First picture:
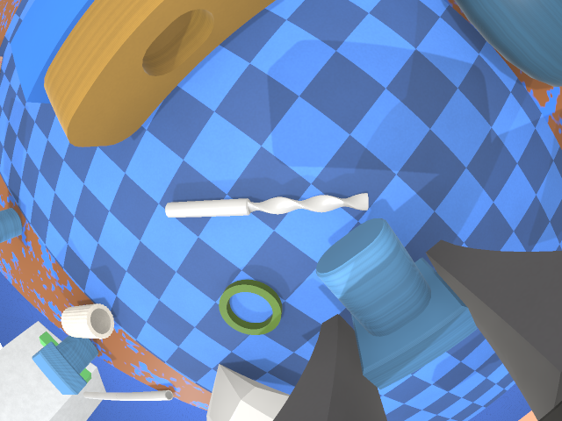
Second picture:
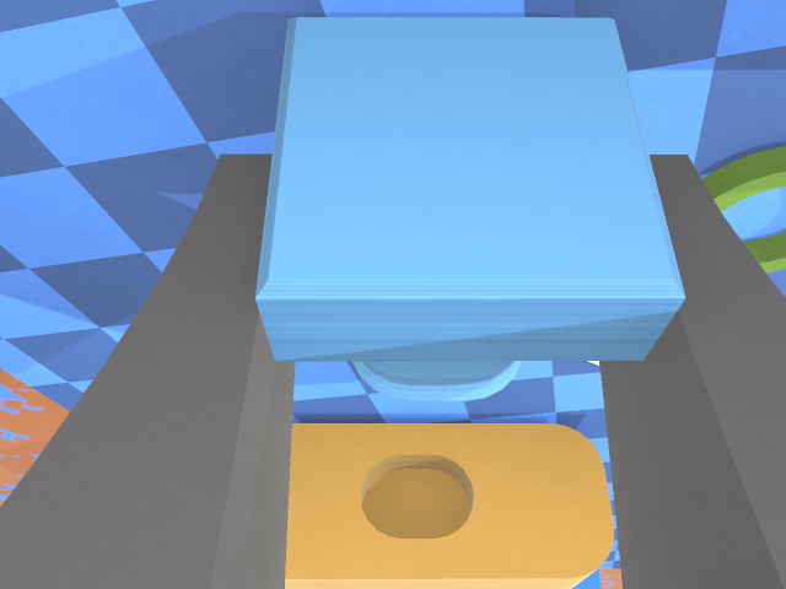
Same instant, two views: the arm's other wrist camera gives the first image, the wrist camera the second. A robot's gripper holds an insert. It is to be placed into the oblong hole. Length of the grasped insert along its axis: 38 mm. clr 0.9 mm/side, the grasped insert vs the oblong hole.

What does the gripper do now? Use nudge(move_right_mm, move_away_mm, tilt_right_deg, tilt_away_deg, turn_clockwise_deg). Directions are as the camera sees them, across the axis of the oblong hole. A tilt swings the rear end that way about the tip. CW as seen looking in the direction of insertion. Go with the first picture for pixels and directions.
nudge(0.3, 0.3, 0, 0, 0)
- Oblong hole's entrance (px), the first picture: (178, 43)
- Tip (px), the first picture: (348, 245)
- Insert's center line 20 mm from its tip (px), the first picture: (388, 295)
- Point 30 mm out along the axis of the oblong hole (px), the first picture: (246, 119)
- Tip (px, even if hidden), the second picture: (436, 345)
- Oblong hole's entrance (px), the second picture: (417, 495)
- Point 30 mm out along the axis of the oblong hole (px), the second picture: (422, 447)
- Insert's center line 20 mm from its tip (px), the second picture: (446, 256)
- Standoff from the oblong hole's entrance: 70 mm
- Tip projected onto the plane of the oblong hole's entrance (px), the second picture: (418, 496)
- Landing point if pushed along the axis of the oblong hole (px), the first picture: (177, 43)
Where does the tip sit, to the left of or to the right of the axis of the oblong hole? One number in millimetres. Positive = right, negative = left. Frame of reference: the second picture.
0
